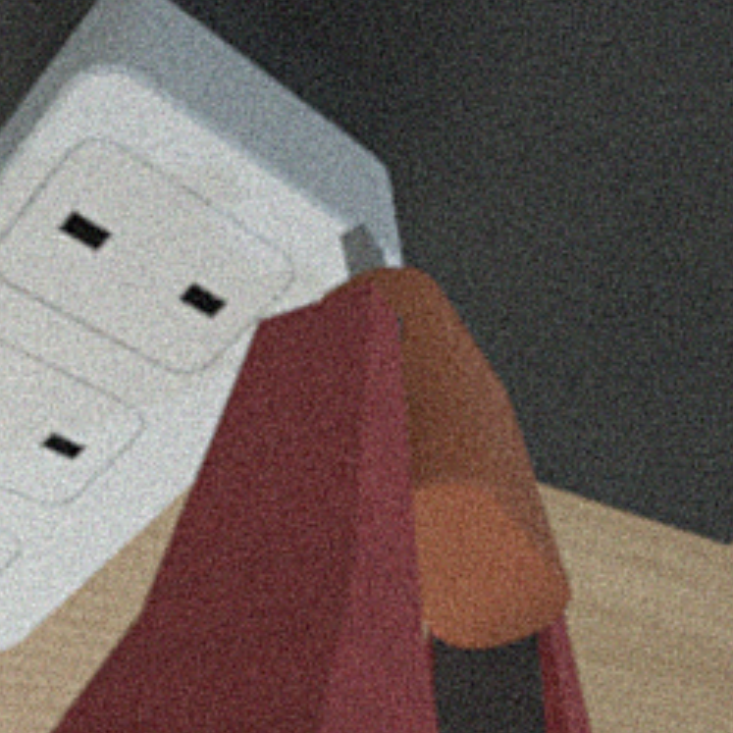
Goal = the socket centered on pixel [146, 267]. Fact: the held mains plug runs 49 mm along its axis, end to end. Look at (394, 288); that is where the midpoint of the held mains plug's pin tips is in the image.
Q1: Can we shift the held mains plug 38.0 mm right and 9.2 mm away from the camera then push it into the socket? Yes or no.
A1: No. That move goes the wrong way. Tilt the held mains plug's rear end 5° left and 5° towards the camera, pivoting on its tip. Twist it 21° counterclockwise, as seen from its rear end. Move the held mains plug 38.0 mm left and 9.2 mm away from the camera. Then guide it straight in.

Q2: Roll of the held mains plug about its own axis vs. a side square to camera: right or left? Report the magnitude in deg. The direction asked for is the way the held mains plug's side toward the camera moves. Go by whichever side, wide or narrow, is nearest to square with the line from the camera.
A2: Left, 15°

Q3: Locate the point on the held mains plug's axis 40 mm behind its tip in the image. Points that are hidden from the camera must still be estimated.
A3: (451, 510)

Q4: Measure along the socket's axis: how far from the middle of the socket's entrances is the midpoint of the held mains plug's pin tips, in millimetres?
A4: 16.7 mm

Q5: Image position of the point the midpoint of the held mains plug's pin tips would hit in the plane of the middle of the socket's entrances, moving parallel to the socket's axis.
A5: (385, 226)

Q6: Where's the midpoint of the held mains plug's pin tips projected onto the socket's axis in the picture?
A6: (134, 333)

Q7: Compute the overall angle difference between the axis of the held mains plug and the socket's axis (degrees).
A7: 7°
